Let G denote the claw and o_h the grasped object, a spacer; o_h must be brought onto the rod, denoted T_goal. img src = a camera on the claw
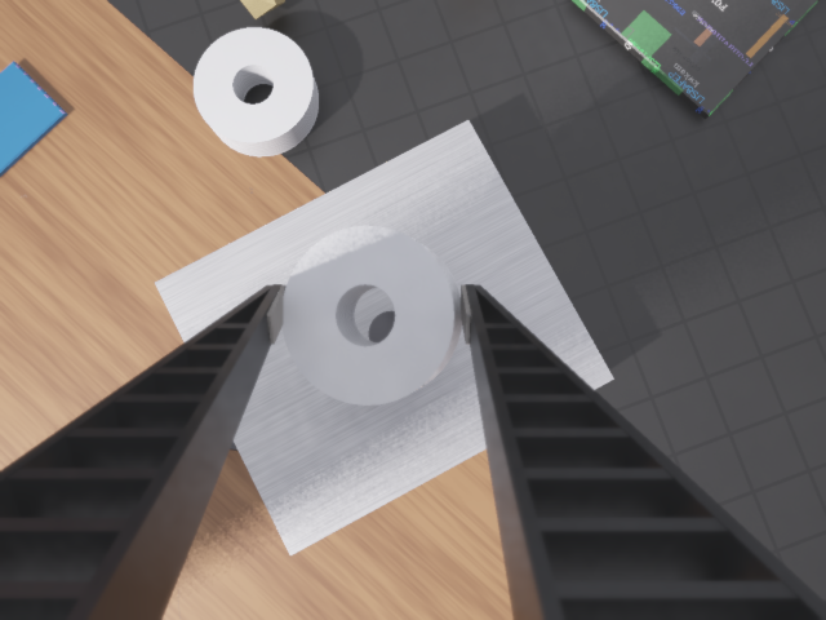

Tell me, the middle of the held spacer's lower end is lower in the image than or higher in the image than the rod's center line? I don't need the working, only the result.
higher

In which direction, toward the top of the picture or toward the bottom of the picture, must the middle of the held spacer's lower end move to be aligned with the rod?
down

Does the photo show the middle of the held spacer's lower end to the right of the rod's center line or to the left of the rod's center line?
left

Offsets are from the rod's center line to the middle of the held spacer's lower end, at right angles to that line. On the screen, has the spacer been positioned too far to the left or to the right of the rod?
It has been positioned too far to the left.
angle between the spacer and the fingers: 28 degrees
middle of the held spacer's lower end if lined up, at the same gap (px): [390, 332]
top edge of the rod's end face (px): [391, 310]

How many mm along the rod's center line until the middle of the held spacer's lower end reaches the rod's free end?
Hard to tell from nearly end-on: probably 0 to 10 mm. A side view would settle it.
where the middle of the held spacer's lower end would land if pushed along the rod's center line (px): [382, 316]

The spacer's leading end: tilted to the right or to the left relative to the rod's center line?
right

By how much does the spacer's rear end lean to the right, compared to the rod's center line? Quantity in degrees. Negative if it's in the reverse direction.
-12

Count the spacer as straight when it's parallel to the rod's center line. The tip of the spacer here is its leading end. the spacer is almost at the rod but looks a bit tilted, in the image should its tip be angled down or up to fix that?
its tip should be angled down.

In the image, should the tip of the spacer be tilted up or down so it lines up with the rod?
down
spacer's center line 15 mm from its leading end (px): [366, 315]
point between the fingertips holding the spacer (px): [374, 298]
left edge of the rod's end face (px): [368, 333]
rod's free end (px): [391, 333]
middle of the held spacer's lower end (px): [381, 315]
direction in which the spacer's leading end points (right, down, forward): [0.21, 0.00, 0.98]
